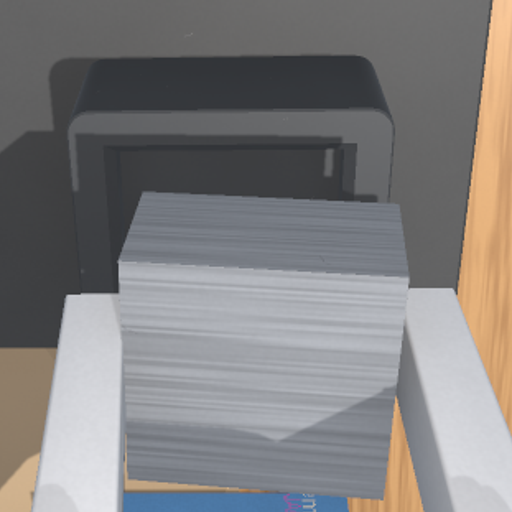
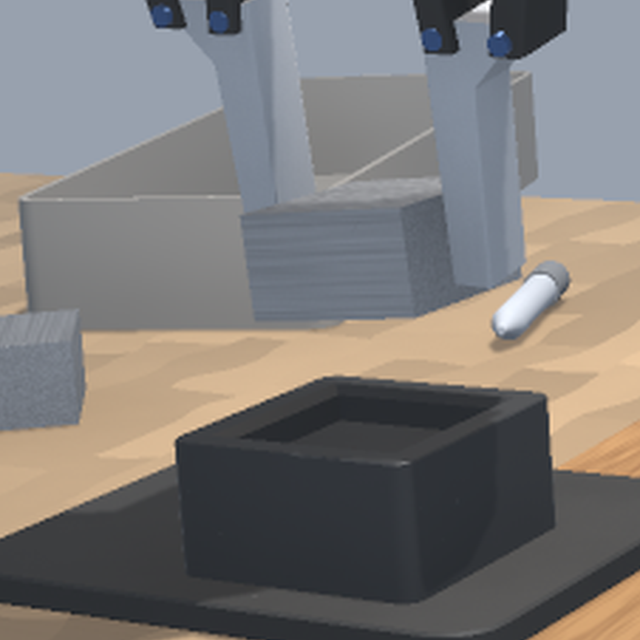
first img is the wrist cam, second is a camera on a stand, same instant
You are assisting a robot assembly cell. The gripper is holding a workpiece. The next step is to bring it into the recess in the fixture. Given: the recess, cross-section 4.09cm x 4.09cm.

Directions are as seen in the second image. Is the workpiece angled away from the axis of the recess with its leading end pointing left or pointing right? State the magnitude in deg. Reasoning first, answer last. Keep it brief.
Leading end at x=389, y=299
20 mm back along its center line: x=376, y=203
If it were straight, that would be at x=382, y=203
The difference has a component of 6.1 px left
At about 4.91 px/mm, that's 6.1 / 4.91 = 1.2 mm
Its back end leans asin(1.2 / 20) = 3° that way, so its leading end points right
=> Right, 3°

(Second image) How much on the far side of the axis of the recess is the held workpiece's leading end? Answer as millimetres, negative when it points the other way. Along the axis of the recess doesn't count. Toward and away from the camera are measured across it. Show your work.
The second image: leading end at x=389, y=299, recess at x=363, y=416
The first image: leading end at x=265, y=305, recess at x=230, y=254
Let g be the gap along the axis, d the offset away from the second image's camera, and s the offset to the right in the second image
s ≈ 7.1 mm
In the second image it looks 23.2 mm out along the axis: 0.97 g + 0.24 d = 23.2
In the first image it looks 8.4 mm out along the axis: 0.5 g - 0.71 d - 0.5 s = 8.4
Solving: g = 23.9 mm, d = 0.0 mm
=> 0.0

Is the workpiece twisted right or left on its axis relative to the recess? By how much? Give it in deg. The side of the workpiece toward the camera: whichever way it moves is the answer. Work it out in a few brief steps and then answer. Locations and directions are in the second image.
Across its leading end, its midline runs from x=312, y=301 to x=470, y=297
Matched to the recess, that would run from x=311, y=302 to x=471, y=297
So it's rolled about 1° left
=> Left, 1°

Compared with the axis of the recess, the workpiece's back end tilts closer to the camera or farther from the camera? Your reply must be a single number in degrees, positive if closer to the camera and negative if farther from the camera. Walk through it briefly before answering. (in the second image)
If it were straight, the workpiece would be seen about 78° from end-on
It's seen about 81° from end-on
Its back end leans 81 - 78 = 3° farther from the camera, so its leading end points closer to the camera
=> -3

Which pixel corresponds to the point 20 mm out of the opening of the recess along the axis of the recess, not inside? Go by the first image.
x=229, y=313

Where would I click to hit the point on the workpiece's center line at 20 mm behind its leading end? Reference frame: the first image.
x=258, y=378

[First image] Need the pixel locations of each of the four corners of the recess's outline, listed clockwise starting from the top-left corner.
x=114, y=155, x=345, y=153, x=335, y=344, x=127, y=344

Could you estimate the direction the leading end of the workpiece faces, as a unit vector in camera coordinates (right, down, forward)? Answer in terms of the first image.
[0.13, -0.48, 0.87]

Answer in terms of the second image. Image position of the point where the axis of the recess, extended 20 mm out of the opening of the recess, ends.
x=356, y=321

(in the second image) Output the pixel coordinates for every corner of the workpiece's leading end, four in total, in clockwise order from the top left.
x=254, y=322, x=366, y=282, x=522, y=278, x=414, y=318

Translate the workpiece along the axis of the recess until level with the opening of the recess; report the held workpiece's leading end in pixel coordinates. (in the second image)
x=397, y=413

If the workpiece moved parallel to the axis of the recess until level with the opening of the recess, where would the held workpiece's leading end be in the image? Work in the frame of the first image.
x=261, y=235
